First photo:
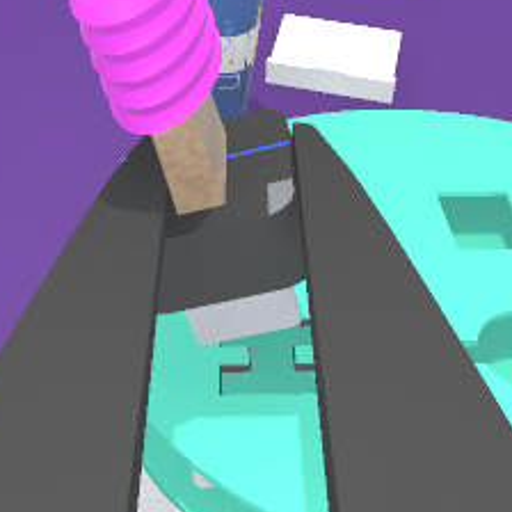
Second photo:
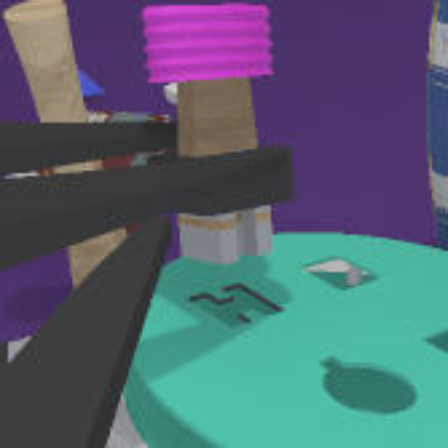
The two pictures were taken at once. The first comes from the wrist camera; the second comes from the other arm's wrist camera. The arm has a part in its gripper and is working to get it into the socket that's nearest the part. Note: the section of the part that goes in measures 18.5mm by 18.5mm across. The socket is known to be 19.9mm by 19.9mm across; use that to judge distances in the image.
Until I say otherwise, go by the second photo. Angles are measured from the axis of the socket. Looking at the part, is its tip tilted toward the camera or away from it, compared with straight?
toward

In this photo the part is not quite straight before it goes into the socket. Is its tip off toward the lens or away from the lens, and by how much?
Toward the lens, 12°

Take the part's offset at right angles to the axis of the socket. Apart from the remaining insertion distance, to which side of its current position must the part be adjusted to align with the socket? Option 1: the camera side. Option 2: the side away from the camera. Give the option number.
1

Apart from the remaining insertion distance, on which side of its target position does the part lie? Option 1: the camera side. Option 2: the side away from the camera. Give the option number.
2

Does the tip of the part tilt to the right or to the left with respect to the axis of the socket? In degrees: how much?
11 degrees right

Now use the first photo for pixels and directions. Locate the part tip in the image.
[249, 302]

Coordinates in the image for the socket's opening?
[272, 355]

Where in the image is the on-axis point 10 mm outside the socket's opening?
[273, 315]

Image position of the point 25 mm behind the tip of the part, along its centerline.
[211, 194]

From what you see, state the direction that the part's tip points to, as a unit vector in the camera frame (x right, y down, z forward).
[0.28, 0.81, 0.52]

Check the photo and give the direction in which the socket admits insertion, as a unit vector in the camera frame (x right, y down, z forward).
[0.01, 0.84, 0.54]

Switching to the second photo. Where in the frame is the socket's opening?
[235, 304]

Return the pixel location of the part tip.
[227, 254]

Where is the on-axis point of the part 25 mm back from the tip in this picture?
[220, 168]

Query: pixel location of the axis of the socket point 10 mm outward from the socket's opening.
[239, 273]

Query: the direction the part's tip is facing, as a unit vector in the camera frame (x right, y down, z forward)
[0.05, 0.97, 0.24]

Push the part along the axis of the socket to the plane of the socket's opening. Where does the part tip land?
[222, 298]

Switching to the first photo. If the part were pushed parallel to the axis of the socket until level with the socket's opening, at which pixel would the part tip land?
[248, 359]
